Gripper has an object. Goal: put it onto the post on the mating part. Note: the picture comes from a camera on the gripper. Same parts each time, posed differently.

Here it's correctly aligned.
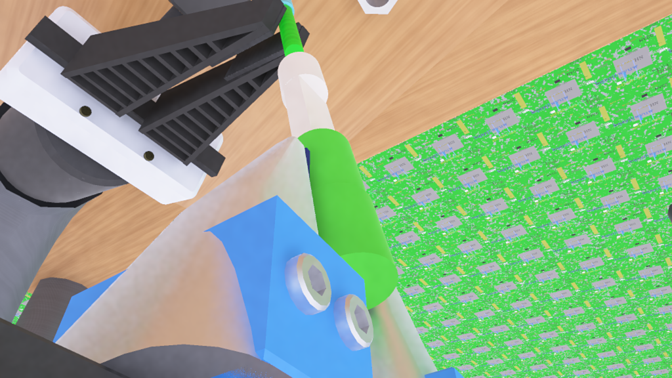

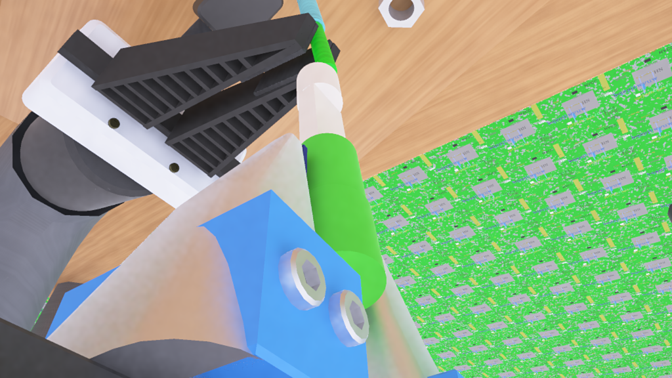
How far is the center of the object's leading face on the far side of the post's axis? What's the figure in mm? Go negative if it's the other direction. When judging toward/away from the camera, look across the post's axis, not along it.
-1.8

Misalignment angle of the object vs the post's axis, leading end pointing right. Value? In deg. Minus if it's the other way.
3
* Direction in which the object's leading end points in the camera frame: [-0.08, -0.59, 0.80]
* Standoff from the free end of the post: 8.1 mm

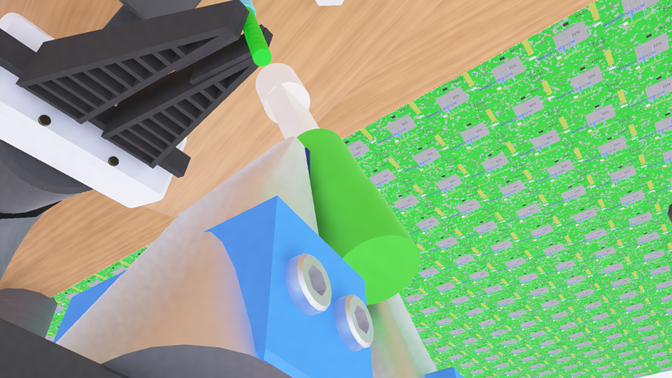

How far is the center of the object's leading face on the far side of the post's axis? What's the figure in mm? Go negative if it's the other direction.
-0.4

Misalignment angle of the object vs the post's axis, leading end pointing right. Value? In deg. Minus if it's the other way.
-3
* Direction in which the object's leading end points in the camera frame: [-0.30, -0.55, 0.78]
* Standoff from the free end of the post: 18.4 mm

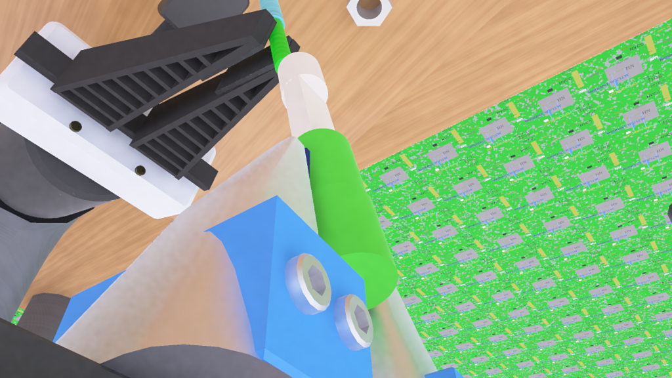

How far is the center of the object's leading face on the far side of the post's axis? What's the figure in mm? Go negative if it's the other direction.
-2.0

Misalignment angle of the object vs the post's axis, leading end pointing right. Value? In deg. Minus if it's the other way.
1
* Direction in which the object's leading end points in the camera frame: [-0.17, -0.62, 0.77]
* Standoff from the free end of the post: 10.1 mm

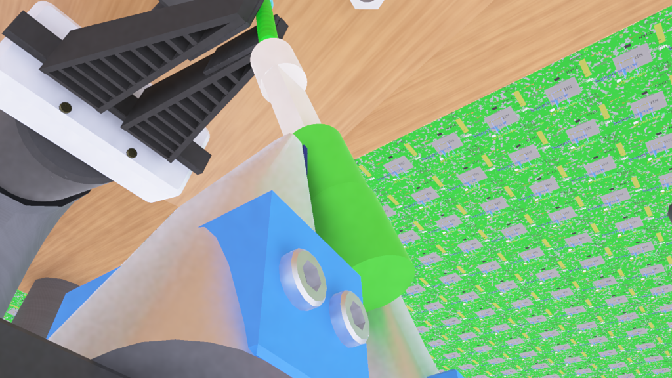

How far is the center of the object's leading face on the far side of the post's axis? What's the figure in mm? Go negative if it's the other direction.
-1.2

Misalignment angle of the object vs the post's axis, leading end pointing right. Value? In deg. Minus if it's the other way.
-8
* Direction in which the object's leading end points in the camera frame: [-0.30, -0.66, 0.69]
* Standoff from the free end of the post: 12.3 mm

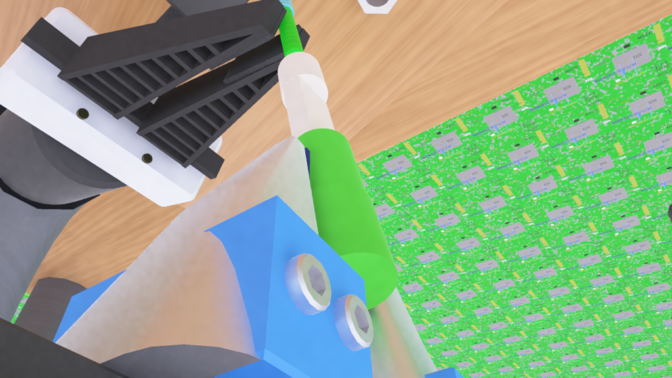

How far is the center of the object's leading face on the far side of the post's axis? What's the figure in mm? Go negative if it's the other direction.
0.0

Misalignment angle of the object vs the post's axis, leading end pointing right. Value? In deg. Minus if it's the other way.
0
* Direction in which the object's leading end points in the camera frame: [-0.17, -0.62, 0.77]
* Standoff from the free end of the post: 9.9 mm

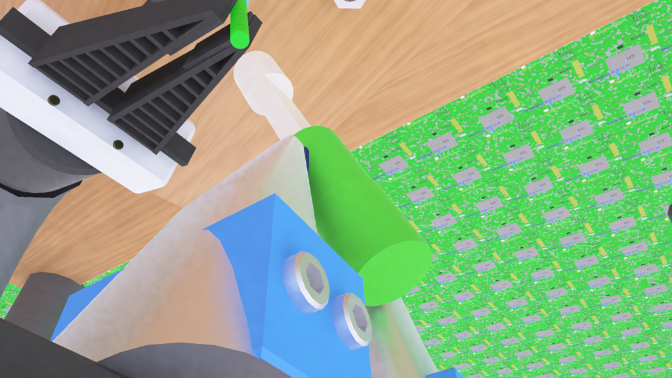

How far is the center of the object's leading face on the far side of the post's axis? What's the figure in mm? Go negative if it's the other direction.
-1.1

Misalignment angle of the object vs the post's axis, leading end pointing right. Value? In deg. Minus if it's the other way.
-14
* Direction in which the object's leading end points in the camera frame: [-0.41, -0.59, 0.70]
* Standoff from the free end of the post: 25.5 mm

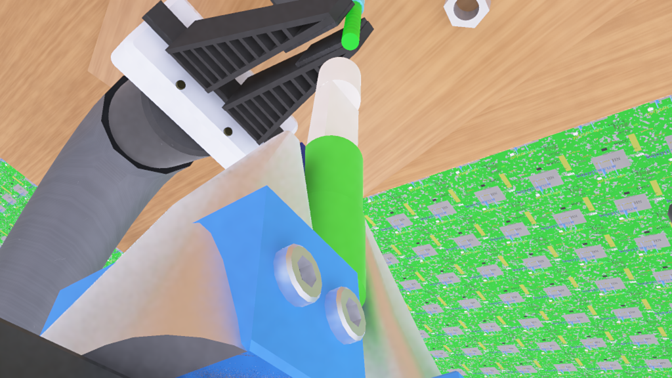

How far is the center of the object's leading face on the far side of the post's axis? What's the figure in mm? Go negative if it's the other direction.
-0.2

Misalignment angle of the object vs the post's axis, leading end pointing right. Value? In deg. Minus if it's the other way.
-1
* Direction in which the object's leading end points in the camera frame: [0.05, -0.63, 0.78]
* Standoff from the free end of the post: 29.4 mm
